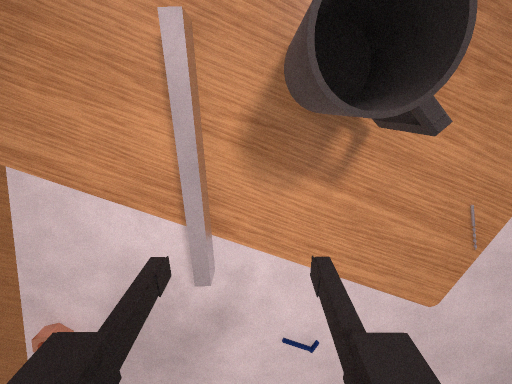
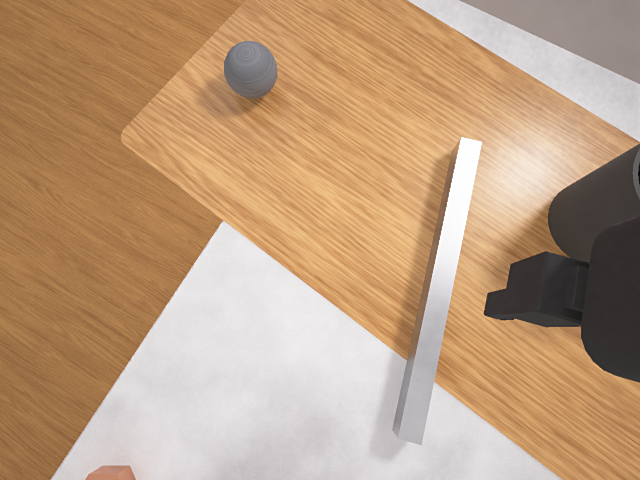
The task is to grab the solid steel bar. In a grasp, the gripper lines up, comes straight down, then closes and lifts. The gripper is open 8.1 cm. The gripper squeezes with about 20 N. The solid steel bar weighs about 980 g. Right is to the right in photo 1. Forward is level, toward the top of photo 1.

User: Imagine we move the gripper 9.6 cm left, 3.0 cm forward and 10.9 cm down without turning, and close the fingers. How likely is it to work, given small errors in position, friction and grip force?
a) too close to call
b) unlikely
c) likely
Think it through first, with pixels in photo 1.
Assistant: Open fingertips: [107, 168] and [190, 168]
Their height above the table: 1.4 cm
Way in: a finger hits the solid steel bar at [186, 164].
Answer: b
